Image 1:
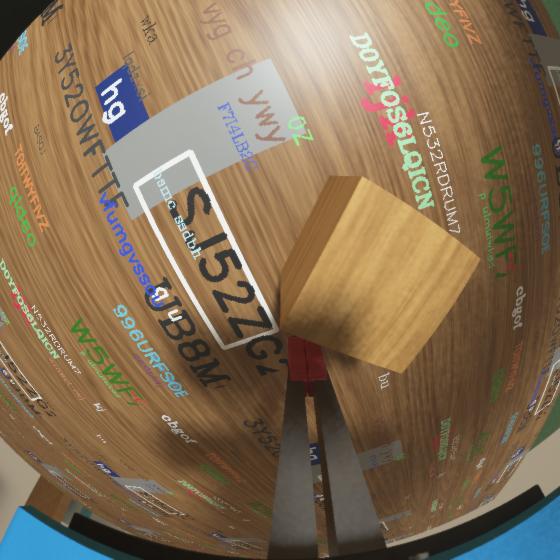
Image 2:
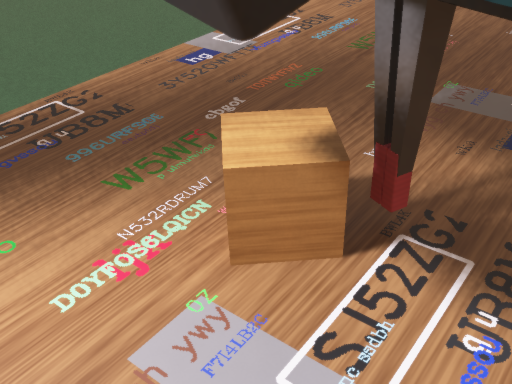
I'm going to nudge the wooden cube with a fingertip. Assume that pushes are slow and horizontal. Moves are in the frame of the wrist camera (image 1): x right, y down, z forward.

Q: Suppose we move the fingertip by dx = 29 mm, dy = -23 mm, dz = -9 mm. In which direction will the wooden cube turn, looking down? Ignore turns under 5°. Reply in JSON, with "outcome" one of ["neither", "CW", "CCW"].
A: {"outcome": "CCW"}

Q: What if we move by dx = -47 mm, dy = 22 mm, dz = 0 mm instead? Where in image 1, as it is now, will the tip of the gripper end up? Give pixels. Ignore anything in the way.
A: (211, 384)

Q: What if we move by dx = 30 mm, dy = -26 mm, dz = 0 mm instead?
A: (364, 291)
